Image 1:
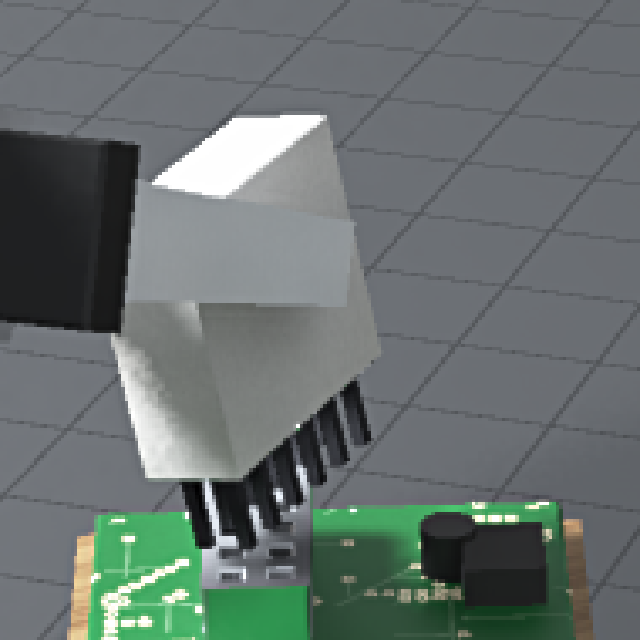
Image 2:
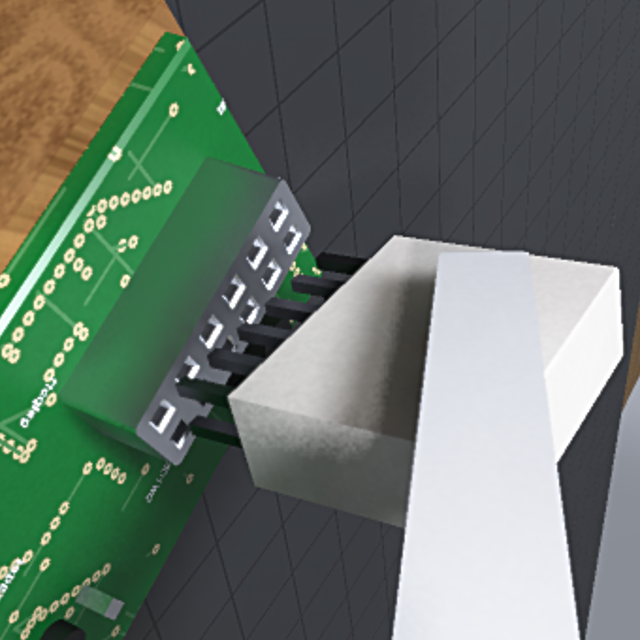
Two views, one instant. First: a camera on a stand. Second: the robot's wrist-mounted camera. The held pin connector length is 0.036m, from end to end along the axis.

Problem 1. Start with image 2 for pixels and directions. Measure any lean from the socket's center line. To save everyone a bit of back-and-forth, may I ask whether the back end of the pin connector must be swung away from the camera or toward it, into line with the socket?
Away
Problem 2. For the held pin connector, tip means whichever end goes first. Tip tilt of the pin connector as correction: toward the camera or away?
As correction, the tip should be tilted 9° toward the camera.
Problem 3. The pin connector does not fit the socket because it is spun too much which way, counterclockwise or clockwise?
clockwise
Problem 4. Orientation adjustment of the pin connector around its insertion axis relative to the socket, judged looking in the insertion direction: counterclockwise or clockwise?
counterclockwise
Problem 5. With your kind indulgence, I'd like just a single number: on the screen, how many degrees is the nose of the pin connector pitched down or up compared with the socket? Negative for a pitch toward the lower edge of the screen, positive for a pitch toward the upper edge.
-7°
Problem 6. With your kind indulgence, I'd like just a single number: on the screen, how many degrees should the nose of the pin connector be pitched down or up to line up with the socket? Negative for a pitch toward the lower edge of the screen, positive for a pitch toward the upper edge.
+7°
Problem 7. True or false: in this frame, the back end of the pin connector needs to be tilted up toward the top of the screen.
False
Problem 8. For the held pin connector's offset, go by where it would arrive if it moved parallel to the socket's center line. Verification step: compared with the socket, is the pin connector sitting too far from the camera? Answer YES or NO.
YES
